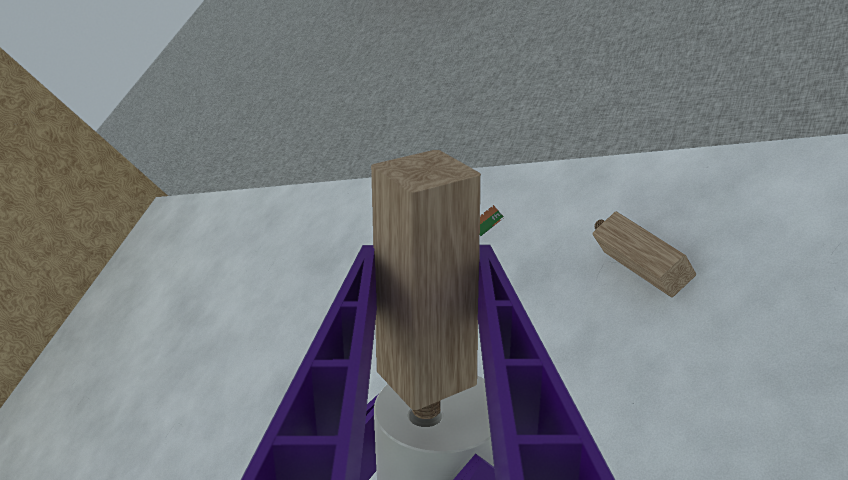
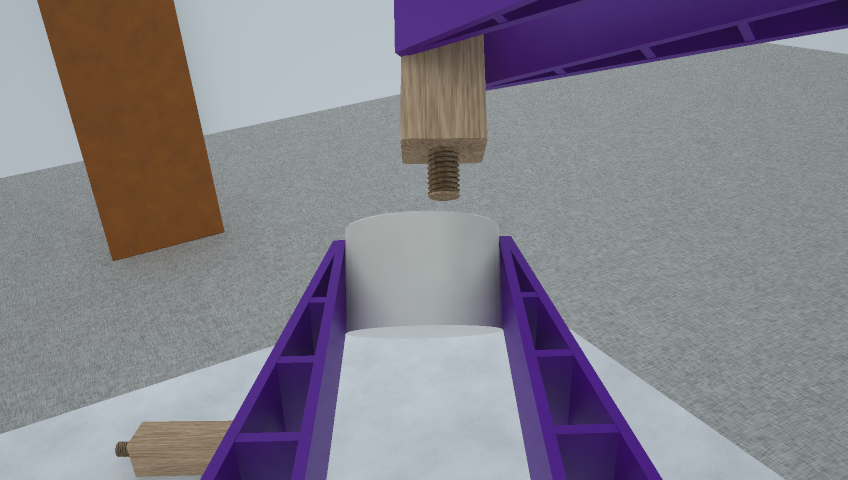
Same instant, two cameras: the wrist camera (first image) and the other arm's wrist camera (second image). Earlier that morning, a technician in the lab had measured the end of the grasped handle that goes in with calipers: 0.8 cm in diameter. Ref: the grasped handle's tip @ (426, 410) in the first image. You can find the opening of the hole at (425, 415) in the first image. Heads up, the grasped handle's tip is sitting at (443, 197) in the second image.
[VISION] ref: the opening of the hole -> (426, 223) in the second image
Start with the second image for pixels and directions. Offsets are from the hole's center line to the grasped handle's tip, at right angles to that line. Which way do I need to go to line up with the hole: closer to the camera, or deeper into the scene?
Deeper into the scene.
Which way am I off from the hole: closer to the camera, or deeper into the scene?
Closer to the camera.
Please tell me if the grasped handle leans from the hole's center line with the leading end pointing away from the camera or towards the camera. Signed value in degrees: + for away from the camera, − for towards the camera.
0
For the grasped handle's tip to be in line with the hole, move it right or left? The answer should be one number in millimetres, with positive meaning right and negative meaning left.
-4.4
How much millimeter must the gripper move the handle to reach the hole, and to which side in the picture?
4.4 mm to the left
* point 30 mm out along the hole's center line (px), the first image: (425, 326)
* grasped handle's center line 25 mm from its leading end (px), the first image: (426, 335)
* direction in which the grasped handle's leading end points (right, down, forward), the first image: [0.01, 0.88, 0.47]
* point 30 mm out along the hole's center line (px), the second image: (423, 107)
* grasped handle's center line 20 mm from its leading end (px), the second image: (442, 118)
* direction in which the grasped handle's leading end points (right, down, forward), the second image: [0.01, 0.98, -0.19]
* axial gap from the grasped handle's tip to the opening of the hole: 5.8 mm
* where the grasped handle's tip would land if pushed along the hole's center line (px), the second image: (444, 220)
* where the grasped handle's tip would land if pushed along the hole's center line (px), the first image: (426, 426)
